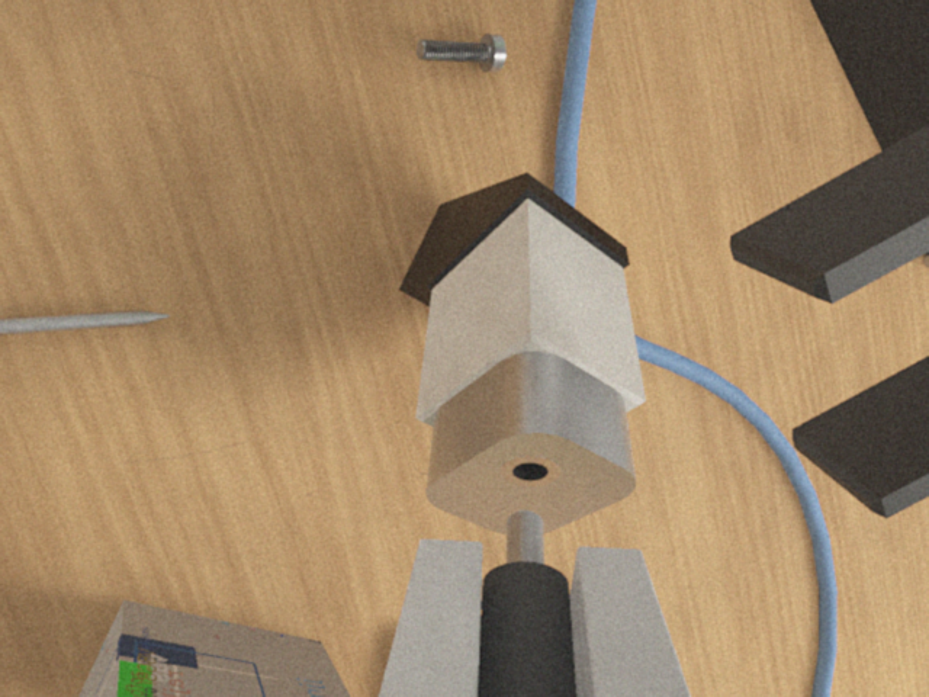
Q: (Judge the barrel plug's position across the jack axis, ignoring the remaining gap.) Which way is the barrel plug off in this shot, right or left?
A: It's off to the left.
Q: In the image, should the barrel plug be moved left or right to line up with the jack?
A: Right
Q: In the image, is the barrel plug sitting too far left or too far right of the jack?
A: Left
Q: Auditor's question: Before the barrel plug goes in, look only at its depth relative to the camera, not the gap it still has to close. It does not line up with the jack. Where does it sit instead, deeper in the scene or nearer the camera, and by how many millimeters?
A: Nearer the camera, 2 mm
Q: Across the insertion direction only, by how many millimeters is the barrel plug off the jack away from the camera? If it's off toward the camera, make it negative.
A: -2 mm
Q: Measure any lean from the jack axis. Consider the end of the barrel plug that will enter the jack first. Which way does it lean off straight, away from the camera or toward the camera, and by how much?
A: Away from the camera, 9.8°
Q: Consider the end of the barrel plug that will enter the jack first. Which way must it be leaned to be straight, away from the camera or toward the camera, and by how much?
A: Toward the camera, 9.8°
